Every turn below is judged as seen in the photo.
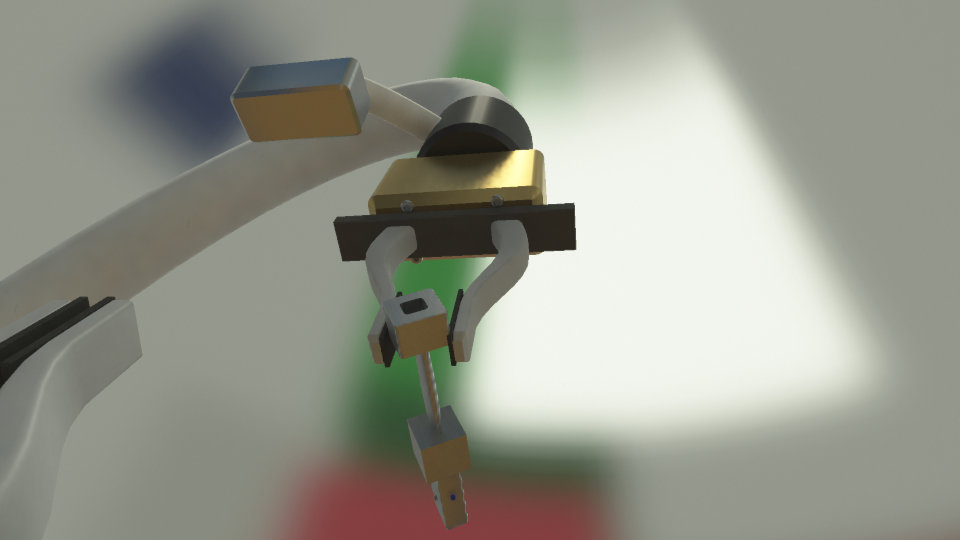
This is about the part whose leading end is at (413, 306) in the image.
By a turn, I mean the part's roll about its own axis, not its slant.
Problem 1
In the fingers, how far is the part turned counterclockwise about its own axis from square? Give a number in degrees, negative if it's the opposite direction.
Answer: 27
